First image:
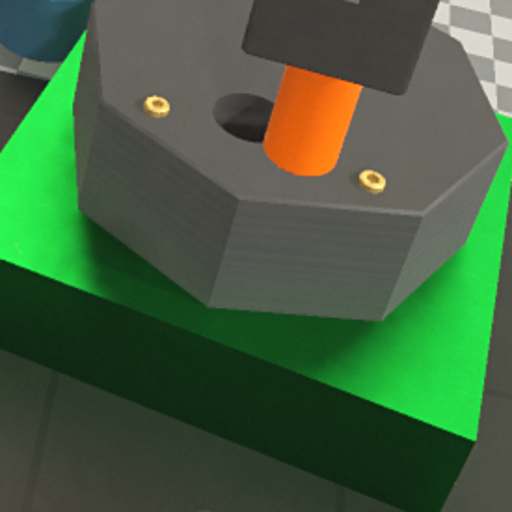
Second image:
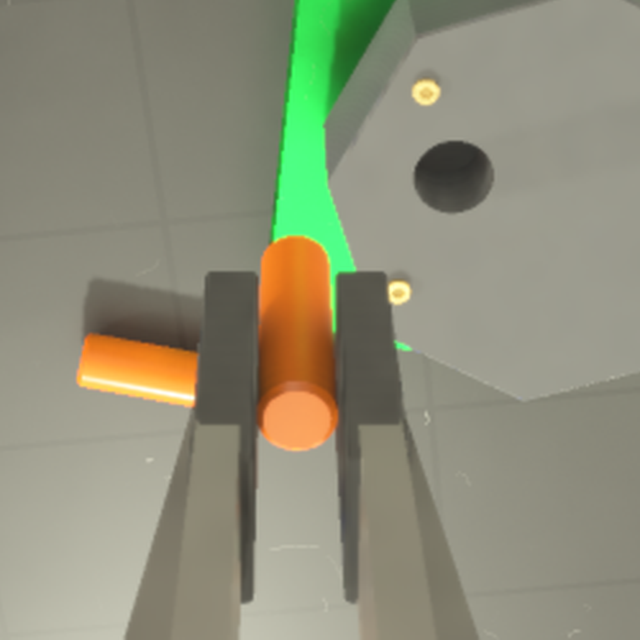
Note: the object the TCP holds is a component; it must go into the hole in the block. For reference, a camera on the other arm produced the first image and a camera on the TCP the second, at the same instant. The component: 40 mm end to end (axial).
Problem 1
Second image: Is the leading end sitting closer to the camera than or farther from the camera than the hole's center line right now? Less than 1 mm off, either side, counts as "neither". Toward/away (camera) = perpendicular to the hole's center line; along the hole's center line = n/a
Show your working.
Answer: The second image: leading end at [295, 262], hole at [453, 177]
The first image: leading end at [298, 156], hole at [251, 117]
Let g be the gap along the axis, d the offset away from the second image's camera, and s the offset to the right in the second image
s ≈ -26.0 mm
In the second image it looks 7.1 mm out along the axis: 0.46 g + 0.88 d + 0.11 s = 7.1
In the first image it looks -3.3 mm out along the axis: 0.81 g + 0.09 d + 0.58 s = -3.3
Solving: g = 14.1 mm, d = 3.9 mm
Final answer: Farther
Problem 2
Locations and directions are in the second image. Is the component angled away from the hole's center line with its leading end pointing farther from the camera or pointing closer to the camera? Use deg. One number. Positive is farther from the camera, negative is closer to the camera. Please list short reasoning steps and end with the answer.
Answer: Leading end at [295, 262]
30 mm back along its center line: [296, 375]
If it were straight, that would be at [297, 375]
The difference has a component of 0.5 px closer to the camera
At about 6.47 px/mm, that's 0.5 / 6.47 = 0.1 mm
Its back end leans asin(0.1 / 30) = 0° that way
Final answer: 0
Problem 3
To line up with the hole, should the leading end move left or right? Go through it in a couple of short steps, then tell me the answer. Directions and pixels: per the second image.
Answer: Leading end at [295, 262], hole at [453, 177]
Gap along the axis ≈ 14.2 mm
Pushed straight in, it lands at [294, 218]
Its miss has a component of 162.9 px left
Scale that way ≈ 6.27 px/mm
Offset = 162.9 / 6.27 = 26.0 mm
Final answer: Right
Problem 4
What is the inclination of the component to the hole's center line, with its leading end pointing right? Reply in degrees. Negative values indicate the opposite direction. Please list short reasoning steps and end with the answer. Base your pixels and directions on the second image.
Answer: Leading end at [295, 262]
30 mm back along its center line: [296, 375]
If it were straight, that would be at [297, 375]
The difference has a component of 0.5 px left
At about 7.54 px/mm, that's 0.5 / 7.54 = 0.1 mm
Its back end leans asin(0.1 / 30) = 0° that way
Final answer: 0
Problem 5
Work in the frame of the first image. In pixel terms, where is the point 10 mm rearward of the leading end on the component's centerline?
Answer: [316, 99]
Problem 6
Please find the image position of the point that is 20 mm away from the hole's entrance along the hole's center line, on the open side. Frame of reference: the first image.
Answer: [280, 16]
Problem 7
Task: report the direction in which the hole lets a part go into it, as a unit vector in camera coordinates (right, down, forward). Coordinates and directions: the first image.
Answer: [-0.15, 0.81, 0.56]
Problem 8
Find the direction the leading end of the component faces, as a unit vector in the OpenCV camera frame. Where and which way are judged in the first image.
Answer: [-0.14, 0.81, 0.56]
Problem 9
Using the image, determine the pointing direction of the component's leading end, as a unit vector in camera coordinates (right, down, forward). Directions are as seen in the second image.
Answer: [0.00, -0.35, 0.94]
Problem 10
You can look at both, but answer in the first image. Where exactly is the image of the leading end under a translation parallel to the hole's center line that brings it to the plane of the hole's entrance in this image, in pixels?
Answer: [274, 230]
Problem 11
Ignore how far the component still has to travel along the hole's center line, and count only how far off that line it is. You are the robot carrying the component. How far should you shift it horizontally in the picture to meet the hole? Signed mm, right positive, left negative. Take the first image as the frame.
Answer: -8.3 mm
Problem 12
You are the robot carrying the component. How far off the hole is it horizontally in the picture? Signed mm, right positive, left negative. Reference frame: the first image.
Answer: +8.3 mm
